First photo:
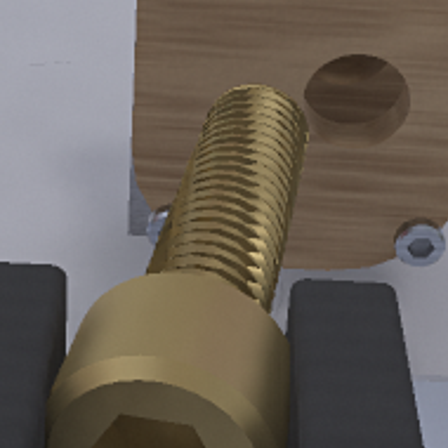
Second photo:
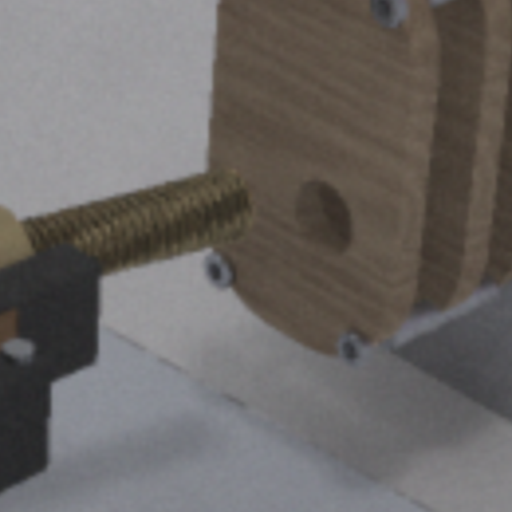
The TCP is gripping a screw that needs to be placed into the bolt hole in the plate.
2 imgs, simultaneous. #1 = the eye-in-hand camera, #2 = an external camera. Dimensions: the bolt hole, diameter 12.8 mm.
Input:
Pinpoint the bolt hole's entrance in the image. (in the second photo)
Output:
(323, 218)
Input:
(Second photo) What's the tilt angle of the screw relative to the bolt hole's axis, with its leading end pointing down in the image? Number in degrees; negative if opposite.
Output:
7
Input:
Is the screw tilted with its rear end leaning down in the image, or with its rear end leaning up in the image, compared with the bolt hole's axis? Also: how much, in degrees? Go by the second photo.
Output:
up, 7°
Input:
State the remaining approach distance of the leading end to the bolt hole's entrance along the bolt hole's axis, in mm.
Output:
8.0 mm
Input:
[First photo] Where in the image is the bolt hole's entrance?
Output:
(356, 102)
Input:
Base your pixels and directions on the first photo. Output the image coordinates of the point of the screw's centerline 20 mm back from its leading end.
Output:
(228, 224)
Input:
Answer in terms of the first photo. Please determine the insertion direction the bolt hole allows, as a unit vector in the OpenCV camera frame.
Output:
[0.00, -0.41, 0.91]
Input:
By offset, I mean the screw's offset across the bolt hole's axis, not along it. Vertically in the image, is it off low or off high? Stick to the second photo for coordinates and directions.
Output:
High
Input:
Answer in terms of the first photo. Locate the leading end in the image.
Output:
(257, 128)
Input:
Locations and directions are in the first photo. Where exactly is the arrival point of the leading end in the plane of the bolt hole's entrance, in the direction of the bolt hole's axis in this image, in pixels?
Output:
(256, 94)
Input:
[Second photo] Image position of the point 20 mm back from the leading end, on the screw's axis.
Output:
(127, 231)
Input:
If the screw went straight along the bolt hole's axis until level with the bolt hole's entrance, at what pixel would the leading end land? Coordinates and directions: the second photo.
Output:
(270, 187)
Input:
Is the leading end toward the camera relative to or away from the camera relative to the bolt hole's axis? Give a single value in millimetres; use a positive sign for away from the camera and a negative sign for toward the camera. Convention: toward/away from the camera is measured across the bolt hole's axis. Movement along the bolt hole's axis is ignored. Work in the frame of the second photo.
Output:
8.9
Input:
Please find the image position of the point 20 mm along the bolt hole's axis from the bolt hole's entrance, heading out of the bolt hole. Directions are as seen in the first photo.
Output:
(372, 196)
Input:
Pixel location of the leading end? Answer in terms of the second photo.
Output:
(234, 203)
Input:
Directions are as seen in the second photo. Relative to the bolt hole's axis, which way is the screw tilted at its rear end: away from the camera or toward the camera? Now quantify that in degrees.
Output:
away, 6°
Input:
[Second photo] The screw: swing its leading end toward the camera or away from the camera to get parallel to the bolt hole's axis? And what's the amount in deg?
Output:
away, 6°
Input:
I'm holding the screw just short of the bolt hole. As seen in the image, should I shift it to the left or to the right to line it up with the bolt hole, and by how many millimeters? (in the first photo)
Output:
To the right, 11.6 mm
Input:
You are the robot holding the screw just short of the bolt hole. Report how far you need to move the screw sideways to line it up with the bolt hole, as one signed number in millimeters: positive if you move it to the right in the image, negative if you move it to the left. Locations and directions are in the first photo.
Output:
+11.6 mm
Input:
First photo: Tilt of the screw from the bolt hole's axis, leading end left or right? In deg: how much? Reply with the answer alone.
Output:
right, 9°
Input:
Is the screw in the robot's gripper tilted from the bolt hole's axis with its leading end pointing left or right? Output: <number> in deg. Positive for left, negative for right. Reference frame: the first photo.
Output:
-9
